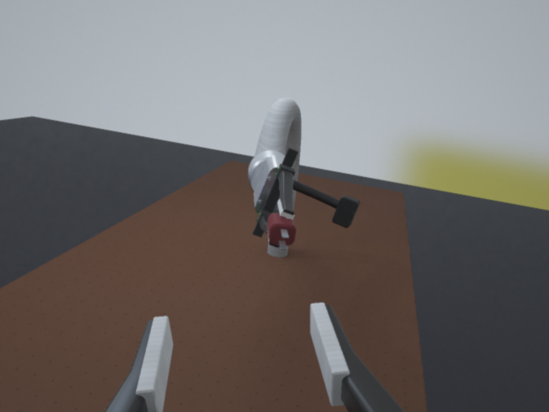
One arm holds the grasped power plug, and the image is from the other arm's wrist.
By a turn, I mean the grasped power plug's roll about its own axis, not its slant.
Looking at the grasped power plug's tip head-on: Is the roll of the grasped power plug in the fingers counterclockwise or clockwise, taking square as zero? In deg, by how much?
counterclockwise, 15°
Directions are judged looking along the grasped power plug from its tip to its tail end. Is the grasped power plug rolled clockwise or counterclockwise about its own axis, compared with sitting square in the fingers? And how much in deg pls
counterclockwise, 15°
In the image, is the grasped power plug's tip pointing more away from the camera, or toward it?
toward
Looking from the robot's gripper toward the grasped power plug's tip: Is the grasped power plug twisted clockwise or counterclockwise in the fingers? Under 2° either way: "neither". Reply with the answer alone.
clockwise
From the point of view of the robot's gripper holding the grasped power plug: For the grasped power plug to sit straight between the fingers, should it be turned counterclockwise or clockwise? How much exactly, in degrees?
counterclockwise, 15°
